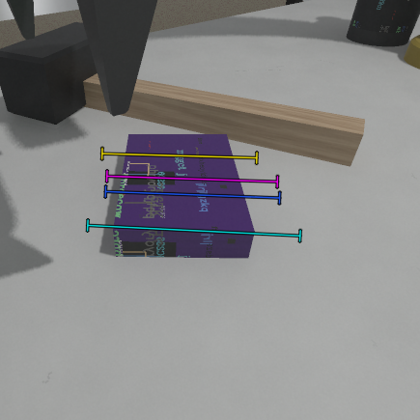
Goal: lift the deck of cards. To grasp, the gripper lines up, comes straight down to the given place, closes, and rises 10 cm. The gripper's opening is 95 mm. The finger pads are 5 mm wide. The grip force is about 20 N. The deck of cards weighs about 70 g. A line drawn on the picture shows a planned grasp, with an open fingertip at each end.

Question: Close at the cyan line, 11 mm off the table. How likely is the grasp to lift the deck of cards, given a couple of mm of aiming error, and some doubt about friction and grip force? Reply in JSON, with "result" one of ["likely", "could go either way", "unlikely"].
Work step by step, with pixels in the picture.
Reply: Open fingertips: (87, 225) and (300, 235)
Way in: clear.
The fingers overlap it by 6 mm from their tips.
Width at the pads: 60 mm
Once gripped, the pads press on it head-on.
Weight: about 70 g
Center of mass: (179, 186), 36 mm horizontally from the middle of where it's gripped
The pads can hold that.
Answer: {"result": "likely"}
